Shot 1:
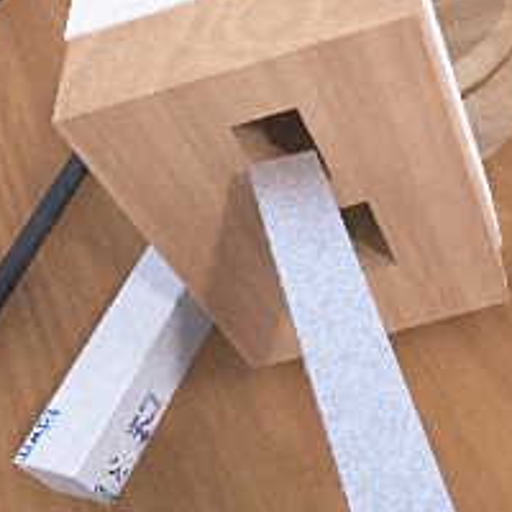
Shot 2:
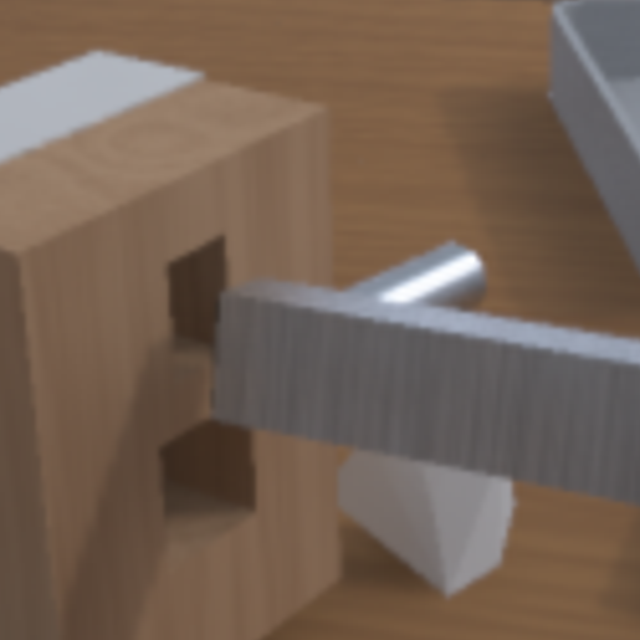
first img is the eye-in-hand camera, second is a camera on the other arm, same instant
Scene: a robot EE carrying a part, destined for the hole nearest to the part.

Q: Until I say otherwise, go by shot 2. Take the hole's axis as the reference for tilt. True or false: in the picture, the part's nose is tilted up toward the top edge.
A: False
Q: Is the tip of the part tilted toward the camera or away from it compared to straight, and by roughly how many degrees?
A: Toward the camera, 10°
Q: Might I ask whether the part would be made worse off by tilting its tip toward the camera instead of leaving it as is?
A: Yes
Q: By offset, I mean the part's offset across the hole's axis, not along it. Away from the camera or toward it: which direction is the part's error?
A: Away from the camera.
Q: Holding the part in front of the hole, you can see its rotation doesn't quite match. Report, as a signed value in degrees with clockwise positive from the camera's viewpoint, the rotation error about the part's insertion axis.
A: +13 degrees
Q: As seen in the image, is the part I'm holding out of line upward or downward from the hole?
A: downward
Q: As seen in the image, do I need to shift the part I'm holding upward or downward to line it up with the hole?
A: upward
